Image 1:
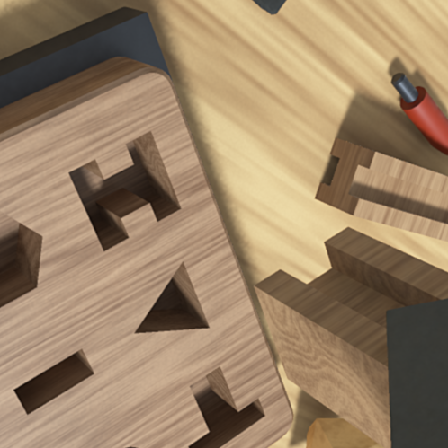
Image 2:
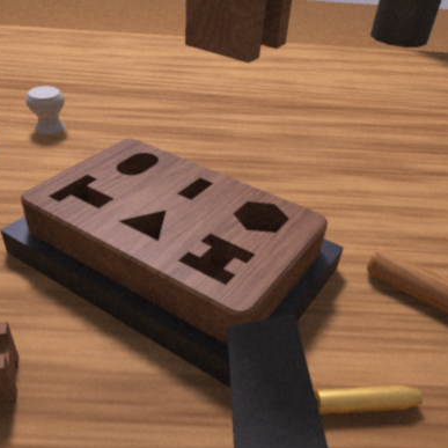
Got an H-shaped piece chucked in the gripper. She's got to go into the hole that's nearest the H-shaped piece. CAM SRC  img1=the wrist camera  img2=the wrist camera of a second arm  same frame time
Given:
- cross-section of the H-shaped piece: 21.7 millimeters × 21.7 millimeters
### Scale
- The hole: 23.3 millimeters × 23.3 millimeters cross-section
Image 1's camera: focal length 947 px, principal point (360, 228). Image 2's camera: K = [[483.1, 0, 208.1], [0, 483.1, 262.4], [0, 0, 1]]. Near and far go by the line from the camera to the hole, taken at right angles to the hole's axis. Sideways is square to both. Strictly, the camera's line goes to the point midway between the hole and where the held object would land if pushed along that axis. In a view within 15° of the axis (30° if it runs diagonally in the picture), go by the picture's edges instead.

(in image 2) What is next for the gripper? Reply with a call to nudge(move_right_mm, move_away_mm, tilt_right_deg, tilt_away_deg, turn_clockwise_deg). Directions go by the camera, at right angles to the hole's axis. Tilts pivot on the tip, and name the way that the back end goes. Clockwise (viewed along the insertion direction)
nudge(-0.1, 0.0, 0, 0, 0)

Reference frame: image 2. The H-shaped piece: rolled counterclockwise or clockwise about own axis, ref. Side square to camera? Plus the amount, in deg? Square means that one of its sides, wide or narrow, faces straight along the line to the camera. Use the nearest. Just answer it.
30.4 deg clockwise
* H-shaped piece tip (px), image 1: (317, 302)
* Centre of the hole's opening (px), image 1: (127, 191)
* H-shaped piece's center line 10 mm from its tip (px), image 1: (349, 321)
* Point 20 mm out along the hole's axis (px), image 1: (163, 212)
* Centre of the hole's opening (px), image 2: (217, 257)
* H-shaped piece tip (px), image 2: (236, 44)
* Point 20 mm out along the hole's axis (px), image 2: (220, 218)
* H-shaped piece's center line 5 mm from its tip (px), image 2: (237, 26)
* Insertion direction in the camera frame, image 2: [-0.05, 0.75, 0.66]
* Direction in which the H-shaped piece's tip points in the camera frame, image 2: [-0.05, 0.74, 0.67]
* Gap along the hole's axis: 84.1 mm
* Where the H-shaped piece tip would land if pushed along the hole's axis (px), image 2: (217, 257)
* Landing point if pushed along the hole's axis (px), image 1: (127, 191)
